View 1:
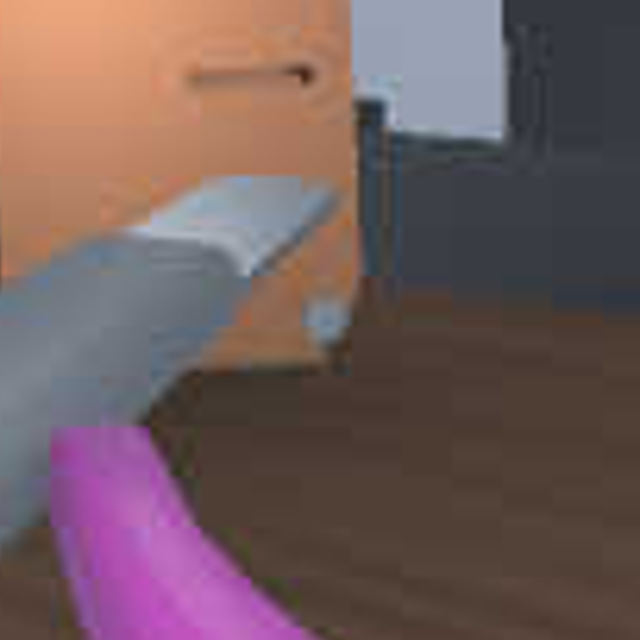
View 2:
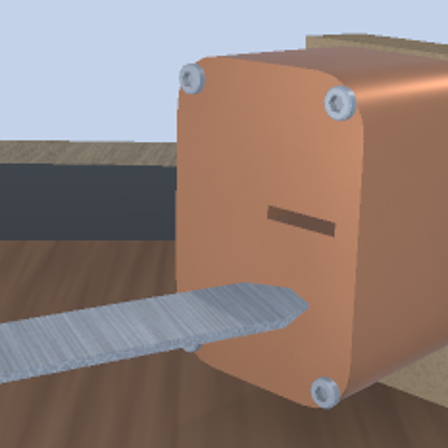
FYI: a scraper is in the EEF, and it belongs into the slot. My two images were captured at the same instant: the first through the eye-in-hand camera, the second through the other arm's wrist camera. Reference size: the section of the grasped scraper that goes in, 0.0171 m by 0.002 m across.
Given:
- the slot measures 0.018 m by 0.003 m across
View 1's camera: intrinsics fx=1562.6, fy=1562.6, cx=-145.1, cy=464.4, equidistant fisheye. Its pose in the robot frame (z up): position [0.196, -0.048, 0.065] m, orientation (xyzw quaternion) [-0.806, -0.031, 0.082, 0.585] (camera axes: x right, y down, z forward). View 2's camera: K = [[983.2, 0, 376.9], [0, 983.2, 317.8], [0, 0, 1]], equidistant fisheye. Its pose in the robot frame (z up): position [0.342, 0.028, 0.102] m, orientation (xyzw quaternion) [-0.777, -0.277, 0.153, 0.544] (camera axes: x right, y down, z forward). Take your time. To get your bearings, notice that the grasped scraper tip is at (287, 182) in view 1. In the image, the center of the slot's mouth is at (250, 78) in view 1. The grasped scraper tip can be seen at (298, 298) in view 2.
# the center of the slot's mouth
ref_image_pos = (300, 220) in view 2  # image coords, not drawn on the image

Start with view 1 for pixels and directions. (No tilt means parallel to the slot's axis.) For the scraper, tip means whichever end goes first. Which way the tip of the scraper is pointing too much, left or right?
It points too much to the right.

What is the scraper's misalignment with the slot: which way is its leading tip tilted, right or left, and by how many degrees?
Right, 19 degrees

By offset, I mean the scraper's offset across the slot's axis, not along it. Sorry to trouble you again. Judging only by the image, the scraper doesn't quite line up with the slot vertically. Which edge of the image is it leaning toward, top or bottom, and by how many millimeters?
Bottom, 14.0 mm

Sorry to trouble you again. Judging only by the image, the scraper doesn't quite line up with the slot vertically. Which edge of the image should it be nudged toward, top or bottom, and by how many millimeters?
Top, 14.0 mm

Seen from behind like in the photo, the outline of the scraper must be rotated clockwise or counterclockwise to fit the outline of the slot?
counterclockwise

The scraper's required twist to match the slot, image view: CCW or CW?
CCW

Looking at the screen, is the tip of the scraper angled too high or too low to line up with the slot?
Too high

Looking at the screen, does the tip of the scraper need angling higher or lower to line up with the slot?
Lower

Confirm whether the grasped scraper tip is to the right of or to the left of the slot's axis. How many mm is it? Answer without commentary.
Right, 5.5 mm

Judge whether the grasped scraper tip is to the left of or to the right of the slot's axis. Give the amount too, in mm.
Right, 5.5 mm
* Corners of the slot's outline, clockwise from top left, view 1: (185, 70), (312, 65), (313, 86), (187, 91)
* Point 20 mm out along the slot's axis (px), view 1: (265, 89)
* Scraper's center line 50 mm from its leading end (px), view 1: (196, 251)
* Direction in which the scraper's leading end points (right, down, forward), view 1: [0.45, -0.32, 0.83]
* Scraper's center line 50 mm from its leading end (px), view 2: (60, 341)
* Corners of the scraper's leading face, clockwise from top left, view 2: (289, 288), (308, 303), (308, 308), (289, 292)
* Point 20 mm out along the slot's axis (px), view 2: (230, 240)
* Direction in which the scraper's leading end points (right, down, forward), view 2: [0.82, -0.16, 0.54]
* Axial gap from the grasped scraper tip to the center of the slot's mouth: 4.3 mm
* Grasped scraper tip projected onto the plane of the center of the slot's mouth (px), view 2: (312, 292)
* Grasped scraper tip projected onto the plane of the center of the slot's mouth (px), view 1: (283, 178)
